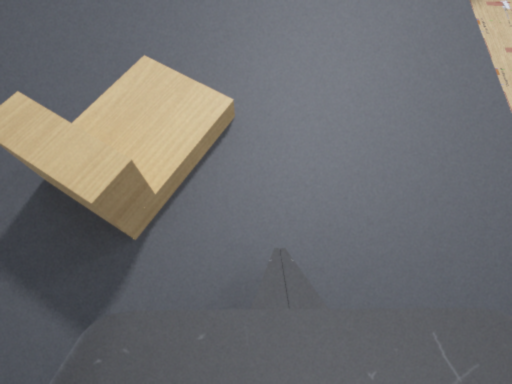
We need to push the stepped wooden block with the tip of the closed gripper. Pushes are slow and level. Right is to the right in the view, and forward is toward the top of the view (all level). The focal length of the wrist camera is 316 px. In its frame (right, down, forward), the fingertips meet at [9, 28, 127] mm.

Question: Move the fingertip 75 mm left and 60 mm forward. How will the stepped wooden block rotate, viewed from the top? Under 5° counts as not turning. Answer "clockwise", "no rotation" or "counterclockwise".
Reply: counterclockwise

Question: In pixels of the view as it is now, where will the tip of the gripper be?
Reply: [120, 137]

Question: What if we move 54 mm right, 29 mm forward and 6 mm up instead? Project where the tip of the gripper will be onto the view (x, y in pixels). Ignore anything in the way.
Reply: [405, 188]

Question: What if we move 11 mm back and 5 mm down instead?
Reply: [279, 291]

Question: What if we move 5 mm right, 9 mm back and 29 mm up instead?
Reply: [302, 269]
